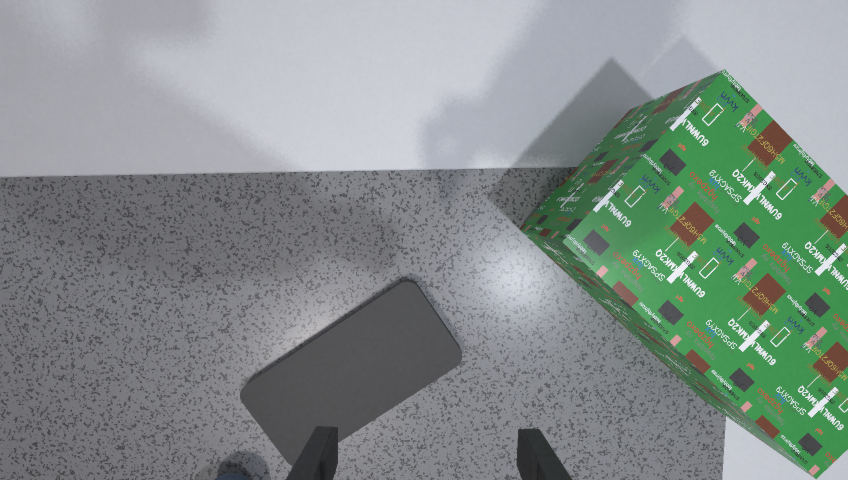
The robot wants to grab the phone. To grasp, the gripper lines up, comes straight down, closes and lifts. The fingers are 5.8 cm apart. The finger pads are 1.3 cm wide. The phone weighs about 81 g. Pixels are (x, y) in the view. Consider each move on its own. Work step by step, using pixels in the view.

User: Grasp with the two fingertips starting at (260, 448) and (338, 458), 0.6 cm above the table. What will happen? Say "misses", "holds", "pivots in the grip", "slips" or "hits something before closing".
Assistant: Way in: clear.
The fingers overlap it by 0.3 cm from their tips.
They meet a corner or a slope.
That's too steep for friction to hold.
Answer: slips

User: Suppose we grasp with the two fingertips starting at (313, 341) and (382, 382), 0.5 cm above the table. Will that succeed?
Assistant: Way in: a finger hits the phone at (310, 342).
Answer: No
